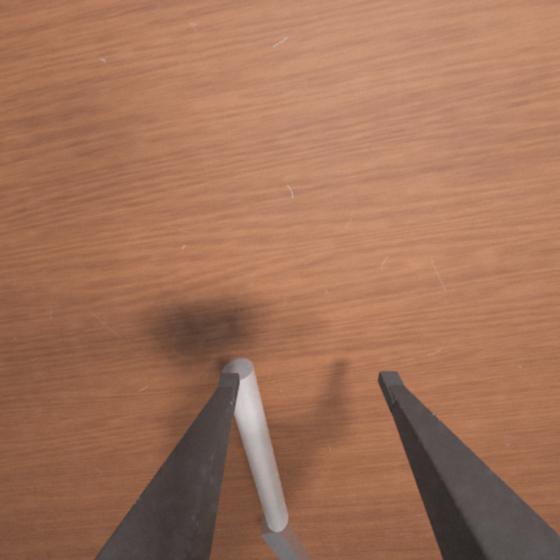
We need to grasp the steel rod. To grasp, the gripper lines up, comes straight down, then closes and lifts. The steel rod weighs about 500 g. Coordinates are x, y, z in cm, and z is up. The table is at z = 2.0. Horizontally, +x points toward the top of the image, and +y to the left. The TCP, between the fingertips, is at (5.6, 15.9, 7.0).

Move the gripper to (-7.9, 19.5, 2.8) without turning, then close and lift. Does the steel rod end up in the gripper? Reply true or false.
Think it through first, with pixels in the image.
Open fingertips: (213, 460) and (291, 460)
Their height above the table: 0.8 cm
Way in: clear.
The fingers overlap it by 1.3 cm from their tips.
Width at the pads: 2.0 cm
Once gripped, the pads press on it head-on.
Weight: about 500 g
Center of mass: (261, 457), 0.8 cm horizontally from the middle of where it's gripped
The pads can hold that.
Answer: true

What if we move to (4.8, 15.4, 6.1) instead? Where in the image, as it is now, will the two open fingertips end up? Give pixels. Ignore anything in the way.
(252, 375) and (378, 374)

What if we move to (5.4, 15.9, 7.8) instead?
(237, 393) and (382, 392)

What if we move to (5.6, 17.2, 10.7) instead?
(183, 458) and (372, 458)

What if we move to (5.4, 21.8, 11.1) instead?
(46, 471) and (237, 471)

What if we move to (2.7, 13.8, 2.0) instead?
(283, 355) and (378, 354)

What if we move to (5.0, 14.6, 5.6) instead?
(268, 365) and (391, 364)

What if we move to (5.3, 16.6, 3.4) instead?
(236, 336) and (344, 334)
